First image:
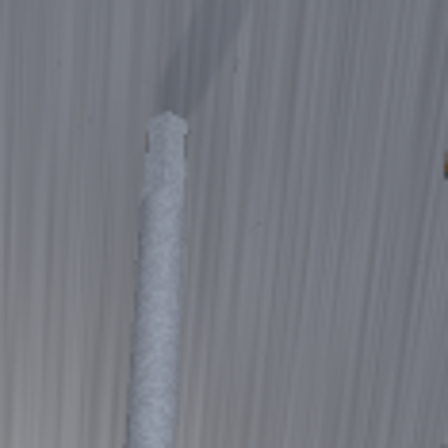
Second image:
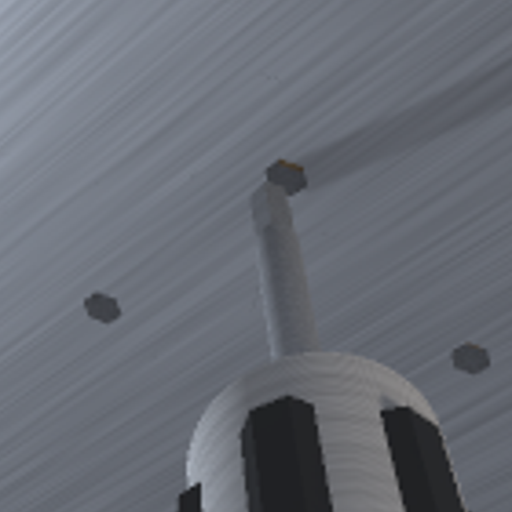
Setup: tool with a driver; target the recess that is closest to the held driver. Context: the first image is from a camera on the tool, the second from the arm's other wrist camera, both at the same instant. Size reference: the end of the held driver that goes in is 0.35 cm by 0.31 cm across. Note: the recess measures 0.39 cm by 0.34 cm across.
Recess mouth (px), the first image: (166, 144)
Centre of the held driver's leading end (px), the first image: (167, 129)
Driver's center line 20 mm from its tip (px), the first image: (158, 293)
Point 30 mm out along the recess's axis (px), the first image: (166, 236)
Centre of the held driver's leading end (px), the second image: (269, 200)
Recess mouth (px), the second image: (286, 177)
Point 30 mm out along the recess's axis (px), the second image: (196, 409)
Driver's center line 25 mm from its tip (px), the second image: (290, 318)
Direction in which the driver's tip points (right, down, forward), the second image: [-0.06, -0.52, 0.85]
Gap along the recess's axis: 2.0 mm
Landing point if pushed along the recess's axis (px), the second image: (274, 186)
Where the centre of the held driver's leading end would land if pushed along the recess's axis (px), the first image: (167, 124)

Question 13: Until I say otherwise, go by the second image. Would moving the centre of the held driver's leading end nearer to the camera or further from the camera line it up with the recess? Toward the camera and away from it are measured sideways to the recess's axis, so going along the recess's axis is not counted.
Nearer

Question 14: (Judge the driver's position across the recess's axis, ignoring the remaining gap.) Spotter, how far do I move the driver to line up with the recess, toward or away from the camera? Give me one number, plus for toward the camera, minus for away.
+1.3 mm

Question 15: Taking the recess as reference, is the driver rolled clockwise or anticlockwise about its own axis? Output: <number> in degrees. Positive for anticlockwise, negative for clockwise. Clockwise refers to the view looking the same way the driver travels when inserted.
1

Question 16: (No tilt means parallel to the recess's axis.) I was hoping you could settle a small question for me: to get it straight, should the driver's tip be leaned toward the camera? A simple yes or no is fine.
Yes

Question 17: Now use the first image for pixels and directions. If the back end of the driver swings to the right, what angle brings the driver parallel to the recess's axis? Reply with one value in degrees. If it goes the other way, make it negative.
1
